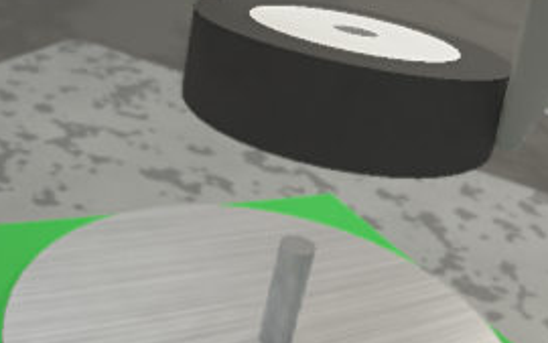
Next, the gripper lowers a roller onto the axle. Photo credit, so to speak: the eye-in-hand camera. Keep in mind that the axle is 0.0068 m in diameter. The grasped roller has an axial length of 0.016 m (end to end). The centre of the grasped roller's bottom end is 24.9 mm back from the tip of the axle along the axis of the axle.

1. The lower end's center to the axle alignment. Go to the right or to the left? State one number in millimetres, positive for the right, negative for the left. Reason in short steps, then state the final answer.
Lower end at (337, 117), axle at (298, 244)
Gap along the axis ≈ 24.9 mm
Pushed straight on, it lands at (306, 238)
Its miss has a component of 6.3 px to the right
Scale that way ≈ 5.39 px/mm
Offset = 6.3 / 5.39 = 1.2 mm
=> -1.2
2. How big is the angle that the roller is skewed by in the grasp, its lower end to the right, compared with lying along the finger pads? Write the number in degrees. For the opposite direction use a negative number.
5
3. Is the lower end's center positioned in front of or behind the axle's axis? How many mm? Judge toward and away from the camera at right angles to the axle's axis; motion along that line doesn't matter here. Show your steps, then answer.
Lower end at (337, 117), axle at (298, 244)
Gap along the axis ≈ 24.9 mm
Pushed straight on, it lands at (306, 238)
Its miss has a component of 7.9 px away from the viewer
Scale that way ≈ 2.63 px/mm
Offset = 7.9 / 2.63 = 3.0 mm
=> Behind, 3.0 mm
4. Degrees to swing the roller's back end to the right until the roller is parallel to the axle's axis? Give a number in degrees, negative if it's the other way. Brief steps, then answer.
Lower end at (337, 117)
10 mm back along its center line: (348, 62)
If it were straight, that would be at (351, 63)
The difference has a component of 2.8 px to the left
At about 5.85 px/mm, that's 2.8 / 5.85 = 0.5 mm
Its back end leans asin(0.5 / 10) = 3° that way, so its lower end points to the right
=> 3
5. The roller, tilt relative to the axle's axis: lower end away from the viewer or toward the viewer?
Toward
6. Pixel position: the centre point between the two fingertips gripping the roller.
(349, 77)
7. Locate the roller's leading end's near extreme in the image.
(324, 170)
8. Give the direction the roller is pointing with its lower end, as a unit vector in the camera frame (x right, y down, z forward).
[-0.21, 0.94, 0.28]
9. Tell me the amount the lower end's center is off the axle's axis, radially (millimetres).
3.2 mm
